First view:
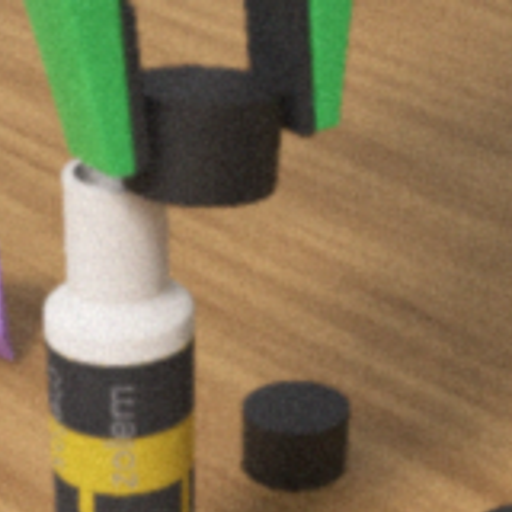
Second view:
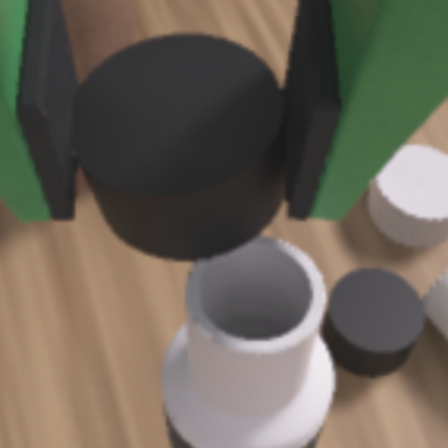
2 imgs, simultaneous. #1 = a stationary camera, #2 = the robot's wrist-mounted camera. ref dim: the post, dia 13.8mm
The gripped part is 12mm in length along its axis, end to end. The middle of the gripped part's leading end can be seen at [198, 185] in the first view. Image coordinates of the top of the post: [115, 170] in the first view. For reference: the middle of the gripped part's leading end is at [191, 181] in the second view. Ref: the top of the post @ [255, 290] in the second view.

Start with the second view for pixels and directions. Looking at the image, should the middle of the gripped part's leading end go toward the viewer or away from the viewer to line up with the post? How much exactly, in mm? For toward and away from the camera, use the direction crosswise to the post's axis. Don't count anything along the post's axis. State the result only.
12.5 mm toward
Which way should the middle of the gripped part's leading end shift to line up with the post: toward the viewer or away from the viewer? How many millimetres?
12.5 mm toward
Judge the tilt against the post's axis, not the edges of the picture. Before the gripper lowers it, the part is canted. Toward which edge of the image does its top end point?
Left
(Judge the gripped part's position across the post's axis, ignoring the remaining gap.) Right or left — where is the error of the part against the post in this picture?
Left
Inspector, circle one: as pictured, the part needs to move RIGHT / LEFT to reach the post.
Right
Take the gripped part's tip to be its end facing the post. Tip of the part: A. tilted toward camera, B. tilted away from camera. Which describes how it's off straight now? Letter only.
B
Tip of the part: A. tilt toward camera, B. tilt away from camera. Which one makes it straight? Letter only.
A
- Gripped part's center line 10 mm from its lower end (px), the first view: [203, 104]
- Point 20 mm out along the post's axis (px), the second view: [266, 160]
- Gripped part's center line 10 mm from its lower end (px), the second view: [177, 123]
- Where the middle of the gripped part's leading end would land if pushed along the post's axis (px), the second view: [192, 189]
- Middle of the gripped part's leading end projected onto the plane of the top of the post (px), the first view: [198, 196]
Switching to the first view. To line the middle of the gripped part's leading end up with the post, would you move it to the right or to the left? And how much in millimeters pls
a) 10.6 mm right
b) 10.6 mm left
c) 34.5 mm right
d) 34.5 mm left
b
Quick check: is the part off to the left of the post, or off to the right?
It's off to the right.
